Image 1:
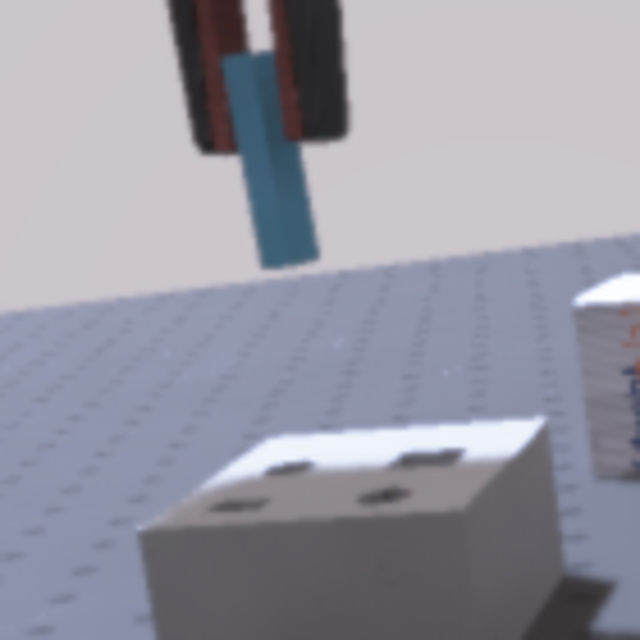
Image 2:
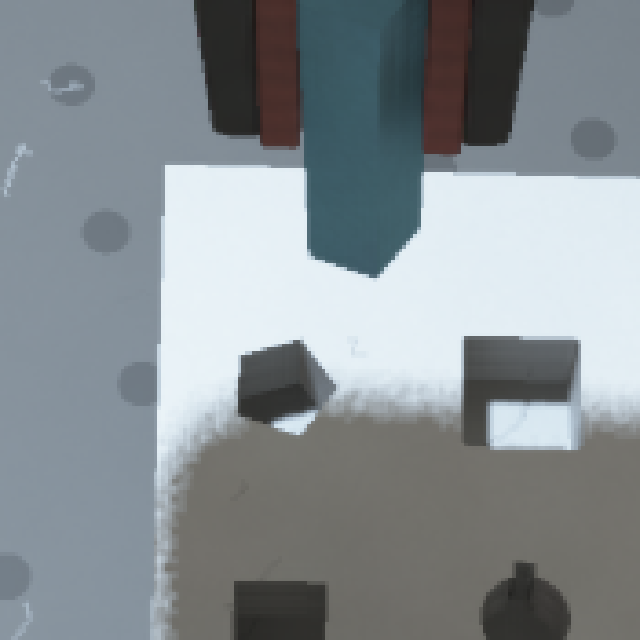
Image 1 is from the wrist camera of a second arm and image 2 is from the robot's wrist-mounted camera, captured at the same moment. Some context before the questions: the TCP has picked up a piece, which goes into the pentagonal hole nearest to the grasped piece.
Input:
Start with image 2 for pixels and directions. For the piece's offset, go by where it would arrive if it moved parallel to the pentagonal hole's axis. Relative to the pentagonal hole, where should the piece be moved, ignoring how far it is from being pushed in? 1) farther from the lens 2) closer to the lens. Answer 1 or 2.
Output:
1
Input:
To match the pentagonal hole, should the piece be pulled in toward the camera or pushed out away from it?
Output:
Pushed out
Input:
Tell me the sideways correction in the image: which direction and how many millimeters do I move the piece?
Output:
Left, 5 mm
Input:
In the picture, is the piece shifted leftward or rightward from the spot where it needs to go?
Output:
It's shifted rightward.
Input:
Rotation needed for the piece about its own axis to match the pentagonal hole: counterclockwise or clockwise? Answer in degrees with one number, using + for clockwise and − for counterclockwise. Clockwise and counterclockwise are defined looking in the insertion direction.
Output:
-2
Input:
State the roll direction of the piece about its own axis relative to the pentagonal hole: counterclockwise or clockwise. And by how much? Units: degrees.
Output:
2° clockwise
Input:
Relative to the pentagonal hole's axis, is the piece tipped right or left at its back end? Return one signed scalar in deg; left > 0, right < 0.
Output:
2
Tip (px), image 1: [291, 264]
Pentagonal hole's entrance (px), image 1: [289, 467]
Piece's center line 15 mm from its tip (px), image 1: [271, 152]
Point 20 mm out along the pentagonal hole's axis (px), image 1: [268, 325]
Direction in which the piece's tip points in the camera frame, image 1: [0.16, 0.97, 0.21]
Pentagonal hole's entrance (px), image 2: [283, 386]
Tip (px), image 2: [359, 226]
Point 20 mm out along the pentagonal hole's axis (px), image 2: [283, 263]
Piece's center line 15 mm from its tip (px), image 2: [359, 101]
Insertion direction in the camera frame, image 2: [-0.05, 0.23, 0.97]
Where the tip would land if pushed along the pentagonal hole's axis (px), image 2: [346, 405]
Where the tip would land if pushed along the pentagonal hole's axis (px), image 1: [321, 468]
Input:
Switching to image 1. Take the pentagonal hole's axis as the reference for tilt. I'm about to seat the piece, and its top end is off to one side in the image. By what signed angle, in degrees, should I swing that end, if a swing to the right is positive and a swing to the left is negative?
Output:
2°
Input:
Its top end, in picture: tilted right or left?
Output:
left
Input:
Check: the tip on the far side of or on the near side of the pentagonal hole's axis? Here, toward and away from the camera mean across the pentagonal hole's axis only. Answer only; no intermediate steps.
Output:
Near side
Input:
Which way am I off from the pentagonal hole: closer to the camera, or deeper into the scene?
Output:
Closer to the camera.
